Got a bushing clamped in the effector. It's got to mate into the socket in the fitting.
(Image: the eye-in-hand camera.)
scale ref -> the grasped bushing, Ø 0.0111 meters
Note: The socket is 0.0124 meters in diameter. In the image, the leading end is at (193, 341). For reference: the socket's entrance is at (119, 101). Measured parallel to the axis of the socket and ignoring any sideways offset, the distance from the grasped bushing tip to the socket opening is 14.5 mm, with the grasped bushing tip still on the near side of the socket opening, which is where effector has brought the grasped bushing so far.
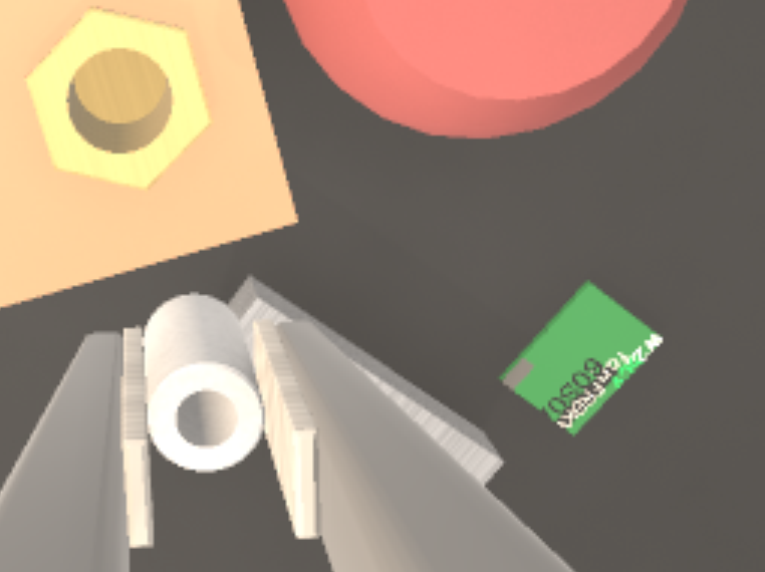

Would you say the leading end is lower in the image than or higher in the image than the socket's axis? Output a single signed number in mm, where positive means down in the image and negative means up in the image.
24.5
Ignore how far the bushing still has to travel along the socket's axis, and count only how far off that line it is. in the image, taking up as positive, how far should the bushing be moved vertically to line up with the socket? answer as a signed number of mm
+24.5 mm
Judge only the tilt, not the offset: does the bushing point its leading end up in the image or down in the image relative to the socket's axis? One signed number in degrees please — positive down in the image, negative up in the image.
0
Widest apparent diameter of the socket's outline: 106 px
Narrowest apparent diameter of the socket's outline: 104 px
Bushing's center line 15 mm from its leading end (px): (202, 393)
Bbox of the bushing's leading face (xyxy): [144, 294, 243, 387]
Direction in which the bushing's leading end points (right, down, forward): [0.02, -0.27, 0.96]
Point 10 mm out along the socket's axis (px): (119, 115)
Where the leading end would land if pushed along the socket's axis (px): (186, 301)
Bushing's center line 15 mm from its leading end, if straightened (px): (202, 393)
